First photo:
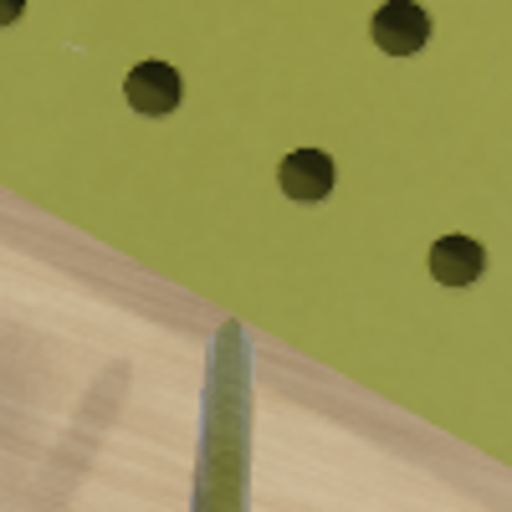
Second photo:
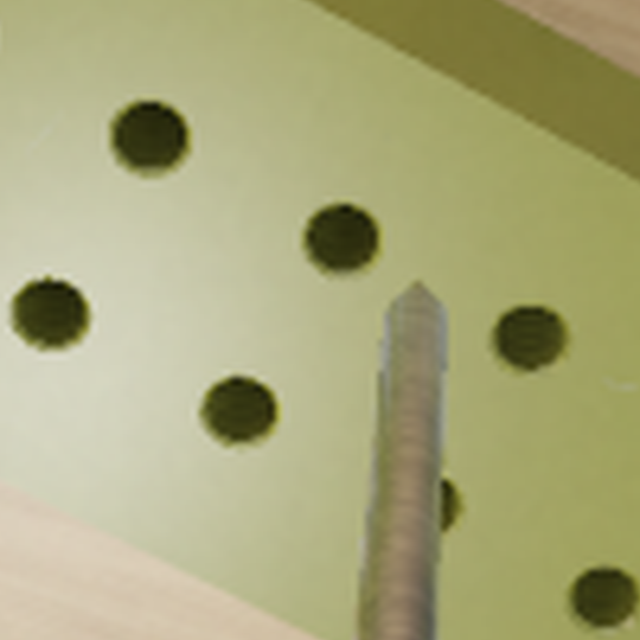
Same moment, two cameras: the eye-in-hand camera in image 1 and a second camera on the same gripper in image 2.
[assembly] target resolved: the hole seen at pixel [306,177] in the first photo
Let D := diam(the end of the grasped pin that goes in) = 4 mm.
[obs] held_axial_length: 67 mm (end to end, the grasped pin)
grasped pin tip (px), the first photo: x=232, y=320
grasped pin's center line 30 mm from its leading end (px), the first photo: x=220, y=494
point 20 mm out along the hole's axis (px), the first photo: x=309, y=254
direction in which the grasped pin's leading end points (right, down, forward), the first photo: [0.00, -0.30, 0.96]
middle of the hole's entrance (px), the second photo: x=343, y=241
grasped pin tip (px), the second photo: x=418, y=283
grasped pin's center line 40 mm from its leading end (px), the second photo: x=398, y=599
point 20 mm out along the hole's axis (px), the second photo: x=326, y=352
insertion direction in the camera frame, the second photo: [0.00, -0.30, 0.96]
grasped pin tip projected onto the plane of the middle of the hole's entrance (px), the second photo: x=425, y=172
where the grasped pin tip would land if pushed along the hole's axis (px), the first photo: x=238, y=232
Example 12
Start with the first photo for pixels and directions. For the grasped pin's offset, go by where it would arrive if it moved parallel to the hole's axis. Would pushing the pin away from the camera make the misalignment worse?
Yes
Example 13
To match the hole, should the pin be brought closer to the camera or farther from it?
Closer
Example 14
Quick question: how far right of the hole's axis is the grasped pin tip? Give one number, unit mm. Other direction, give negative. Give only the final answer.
-6.2
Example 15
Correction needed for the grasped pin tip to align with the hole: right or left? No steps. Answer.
right
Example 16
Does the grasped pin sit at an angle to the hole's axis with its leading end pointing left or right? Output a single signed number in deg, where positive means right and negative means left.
0
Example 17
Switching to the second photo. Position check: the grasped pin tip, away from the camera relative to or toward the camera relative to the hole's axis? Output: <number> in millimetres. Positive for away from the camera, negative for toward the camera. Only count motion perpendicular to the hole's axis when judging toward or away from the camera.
-6.1
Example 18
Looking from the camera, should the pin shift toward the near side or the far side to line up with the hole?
Far side
